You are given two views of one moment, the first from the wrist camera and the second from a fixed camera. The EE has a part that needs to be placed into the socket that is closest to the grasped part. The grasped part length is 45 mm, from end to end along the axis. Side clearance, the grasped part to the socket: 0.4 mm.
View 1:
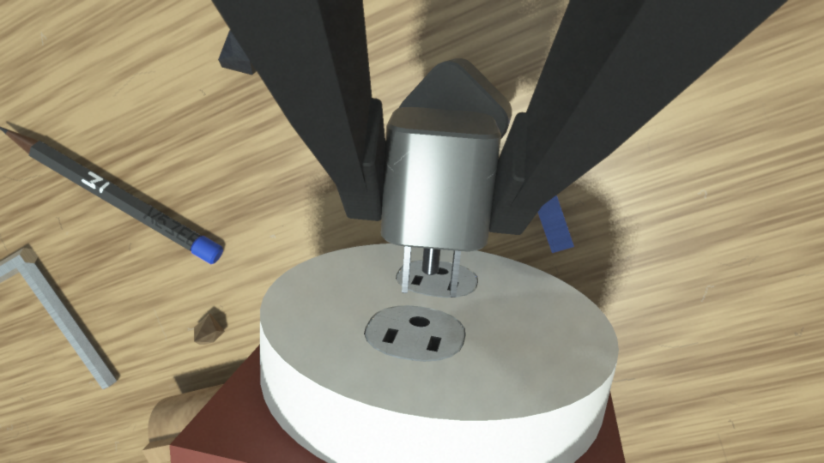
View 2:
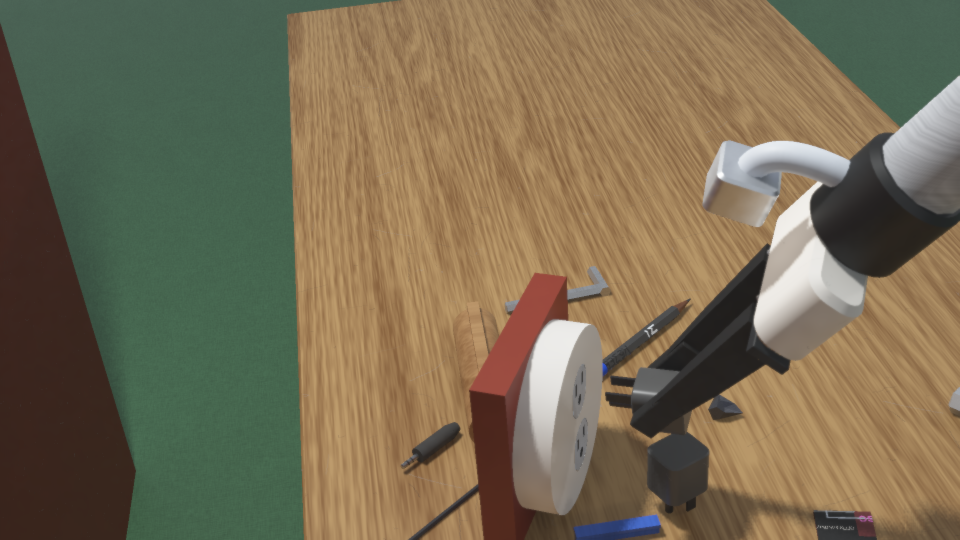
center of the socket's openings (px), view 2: [579, 391]
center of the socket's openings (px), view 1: [415, 331]
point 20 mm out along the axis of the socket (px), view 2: [613, 396]
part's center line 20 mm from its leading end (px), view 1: [435, 213]
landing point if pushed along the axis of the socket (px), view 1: [423, 338]
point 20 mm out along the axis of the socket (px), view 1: [422, 268]
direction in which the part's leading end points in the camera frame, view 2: [-0.94, -0.08, 0.34]
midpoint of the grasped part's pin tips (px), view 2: [608, 394]
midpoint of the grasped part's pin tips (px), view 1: [429, 281]

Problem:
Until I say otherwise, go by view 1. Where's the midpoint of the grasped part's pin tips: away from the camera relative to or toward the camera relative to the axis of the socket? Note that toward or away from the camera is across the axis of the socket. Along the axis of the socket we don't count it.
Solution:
toward

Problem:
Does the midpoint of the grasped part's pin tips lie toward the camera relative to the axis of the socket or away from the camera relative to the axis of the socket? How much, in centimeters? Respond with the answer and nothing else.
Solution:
0.40 cm toward
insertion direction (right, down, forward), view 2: [-0.94, -0.12, 0.32]

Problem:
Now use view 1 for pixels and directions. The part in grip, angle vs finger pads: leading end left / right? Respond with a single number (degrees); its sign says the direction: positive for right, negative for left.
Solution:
0.9
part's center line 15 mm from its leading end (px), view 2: [635, 397]
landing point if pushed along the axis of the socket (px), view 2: [577, 389]
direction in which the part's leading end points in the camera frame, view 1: [-0.07, 0.92, 0.38]

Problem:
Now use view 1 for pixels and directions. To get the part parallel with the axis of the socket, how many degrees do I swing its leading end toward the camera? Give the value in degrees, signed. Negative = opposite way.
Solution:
2.4

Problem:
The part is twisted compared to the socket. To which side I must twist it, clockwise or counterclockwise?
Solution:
Clockwise

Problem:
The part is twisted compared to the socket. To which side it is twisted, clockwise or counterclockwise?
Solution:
Counterclockwise
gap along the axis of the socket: 1.81 cm
